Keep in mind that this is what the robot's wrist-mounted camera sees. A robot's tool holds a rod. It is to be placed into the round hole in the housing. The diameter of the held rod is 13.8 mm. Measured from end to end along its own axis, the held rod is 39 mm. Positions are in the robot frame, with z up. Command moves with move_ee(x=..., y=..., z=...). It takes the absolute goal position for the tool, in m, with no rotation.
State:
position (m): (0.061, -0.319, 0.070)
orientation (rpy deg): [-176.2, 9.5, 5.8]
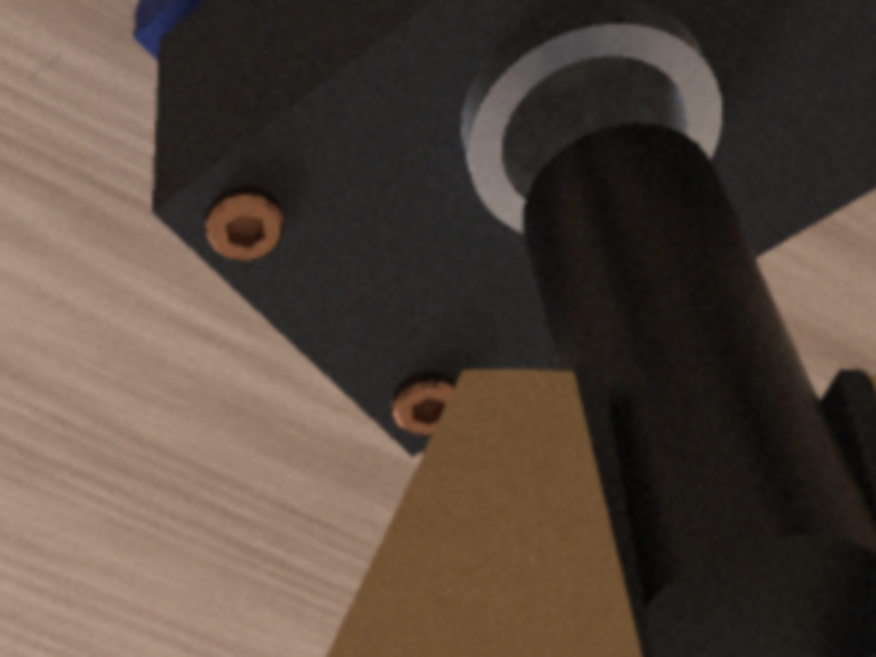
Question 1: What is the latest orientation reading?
[-176.2, 9.5, 5.8]
